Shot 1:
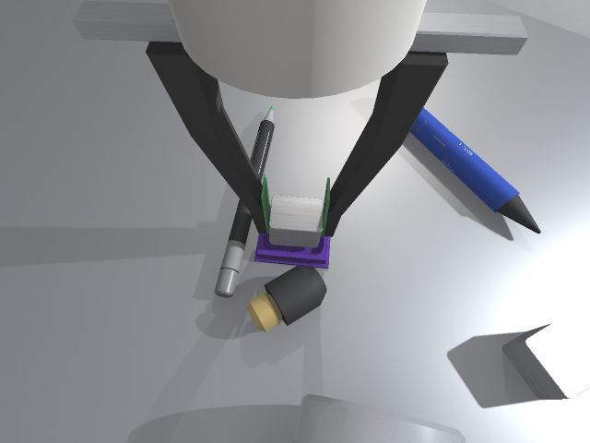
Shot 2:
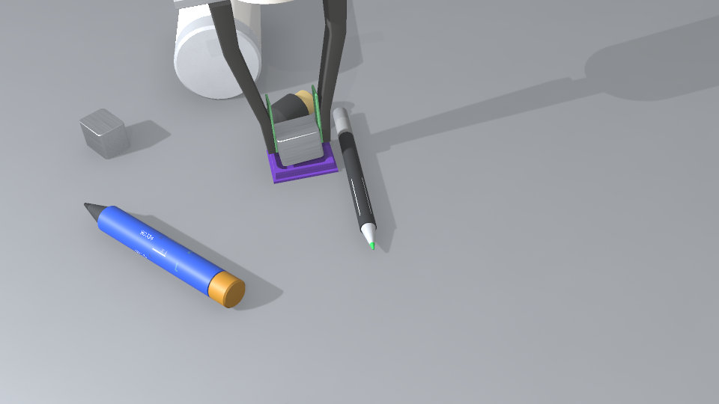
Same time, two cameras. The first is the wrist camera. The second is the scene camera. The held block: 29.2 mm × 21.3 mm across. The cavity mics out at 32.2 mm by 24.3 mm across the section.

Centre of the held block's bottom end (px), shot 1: [294, 230]
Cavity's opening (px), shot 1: [294, 232]
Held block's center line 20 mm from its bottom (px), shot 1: [296, 214]
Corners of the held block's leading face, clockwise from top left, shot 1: [272, 213], [319, 216], [318, 248], [268, 244]
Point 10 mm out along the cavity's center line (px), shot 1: [294, 224]
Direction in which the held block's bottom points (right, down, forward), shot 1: [-0.06, 0.46, 0.88]
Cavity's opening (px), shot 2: [300, 153]
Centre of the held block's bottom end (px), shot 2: [300, 152]
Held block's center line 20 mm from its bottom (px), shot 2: [295, 129]
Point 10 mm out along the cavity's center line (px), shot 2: [299, 141]
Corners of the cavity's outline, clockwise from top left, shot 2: [275, 147], [320, 138], [326, 159], [280, 168]
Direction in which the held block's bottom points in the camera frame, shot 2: [0.13, 0.74, 0.66]
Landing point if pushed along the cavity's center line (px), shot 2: [300, 153]
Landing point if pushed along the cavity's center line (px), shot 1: [294, 231]
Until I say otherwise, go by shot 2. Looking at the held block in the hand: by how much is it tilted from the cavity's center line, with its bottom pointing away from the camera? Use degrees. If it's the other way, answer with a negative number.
0.3
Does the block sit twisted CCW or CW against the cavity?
It sits twisted 2.6° CCW.
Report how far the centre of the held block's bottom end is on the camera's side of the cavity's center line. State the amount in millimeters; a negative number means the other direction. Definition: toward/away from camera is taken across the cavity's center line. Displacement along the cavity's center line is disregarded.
0.7
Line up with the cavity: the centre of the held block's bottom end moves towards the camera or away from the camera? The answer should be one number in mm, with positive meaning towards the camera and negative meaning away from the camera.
-0.7
